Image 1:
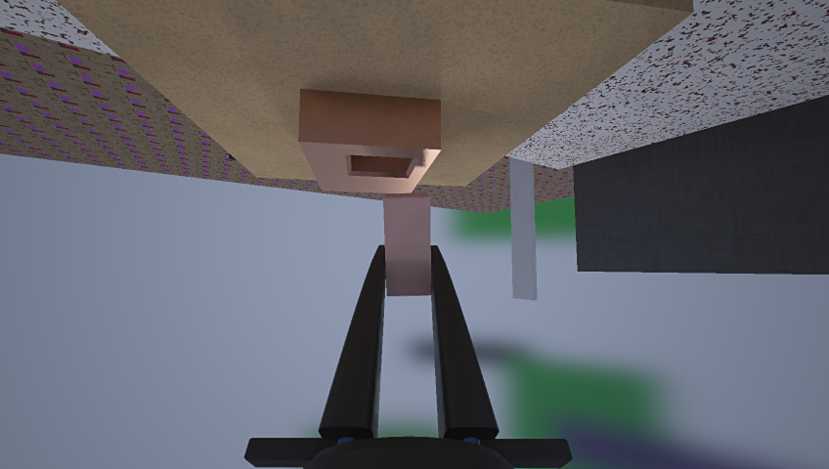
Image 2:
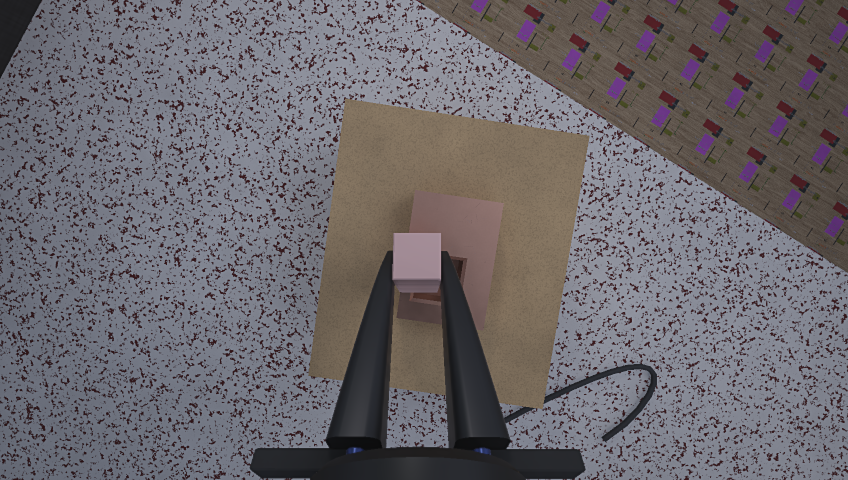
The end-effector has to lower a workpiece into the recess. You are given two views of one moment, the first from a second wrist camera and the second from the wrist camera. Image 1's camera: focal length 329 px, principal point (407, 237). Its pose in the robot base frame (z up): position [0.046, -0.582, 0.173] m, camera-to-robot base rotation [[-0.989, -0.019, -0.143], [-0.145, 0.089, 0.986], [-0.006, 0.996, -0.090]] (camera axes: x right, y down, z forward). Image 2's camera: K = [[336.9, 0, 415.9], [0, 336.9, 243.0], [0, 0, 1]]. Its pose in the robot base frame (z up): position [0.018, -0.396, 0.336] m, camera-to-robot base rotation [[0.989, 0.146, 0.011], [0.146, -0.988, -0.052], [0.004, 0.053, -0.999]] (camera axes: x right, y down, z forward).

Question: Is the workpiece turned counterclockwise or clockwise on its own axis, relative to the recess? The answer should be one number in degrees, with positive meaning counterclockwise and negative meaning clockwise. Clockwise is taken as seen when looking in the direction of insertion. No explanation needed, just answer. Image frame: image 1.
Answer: 8
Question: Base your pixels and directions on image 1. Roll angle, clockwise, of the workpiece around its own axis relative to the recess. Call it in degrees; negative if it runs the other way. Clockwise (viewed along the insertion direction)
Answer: -8
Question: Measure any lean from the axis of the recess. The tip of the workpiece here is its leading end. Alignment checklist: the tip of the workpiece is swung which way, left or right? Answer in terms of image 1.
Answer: left
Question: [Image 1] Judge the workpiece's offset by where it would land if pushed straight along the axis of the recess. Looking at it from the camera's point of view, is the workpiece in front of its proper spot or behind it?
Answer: behind
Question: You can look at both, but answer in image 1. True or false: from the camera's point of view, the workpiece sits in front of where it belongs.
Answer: False
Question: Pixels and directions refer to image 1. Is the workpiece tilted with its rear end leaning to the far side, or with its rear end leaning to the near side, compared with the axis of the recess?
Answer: Far side
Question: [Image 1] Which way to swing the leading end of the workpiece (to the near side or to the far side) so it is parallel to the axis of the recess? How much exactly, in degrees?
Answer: 18° to the far side
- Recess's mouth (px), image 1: (380, 167)
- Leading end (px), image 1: (406, 194)
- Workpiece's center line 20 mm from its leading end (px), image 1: (407, 234)
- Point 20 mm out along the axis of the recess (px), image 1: (380, 208)
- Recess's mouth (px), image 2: (438, 279)
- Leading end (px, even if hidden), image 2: (418, 273)
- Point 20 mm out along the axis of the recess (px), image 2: (440, 285)
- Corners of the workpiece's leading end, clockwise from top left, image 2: (401, 256), (435, 257), (436, 291), (400, 291)
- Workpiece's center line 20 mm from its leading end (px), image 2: (418, 267)
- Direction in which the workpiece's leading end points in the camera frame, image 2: [0.02, 0.25, 0.97]
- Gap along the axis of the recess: 12.0 mm
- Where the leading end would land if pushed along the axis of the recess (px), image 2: (418, 271)
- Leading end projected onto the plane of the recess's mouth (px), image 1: (406, 171)
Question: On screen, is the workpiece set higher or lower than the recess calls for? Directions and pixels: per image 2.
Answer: higher
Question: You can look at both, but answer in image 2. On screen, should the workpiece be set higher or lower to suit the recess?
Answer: lower
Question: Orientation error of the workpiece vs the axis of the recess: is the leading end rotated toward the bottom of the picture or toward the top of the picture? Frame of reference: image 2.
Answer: Down
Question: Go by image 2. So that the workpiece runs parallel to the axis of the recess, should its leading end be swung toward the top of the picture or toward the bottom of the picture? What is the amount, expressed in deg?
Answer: 18° up
